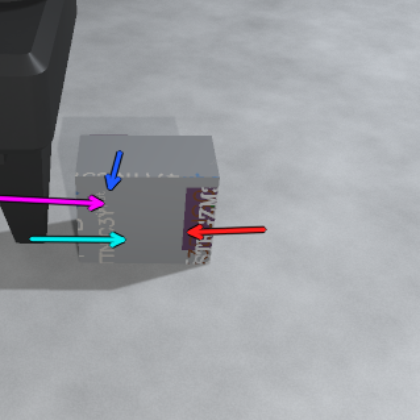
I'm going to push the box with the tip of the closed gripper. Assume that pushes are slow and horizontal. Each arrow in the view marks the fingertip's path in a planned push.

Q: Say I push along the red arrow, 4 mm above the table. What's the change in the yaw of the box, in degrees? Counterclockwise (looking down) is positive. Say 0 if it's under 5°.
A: 0
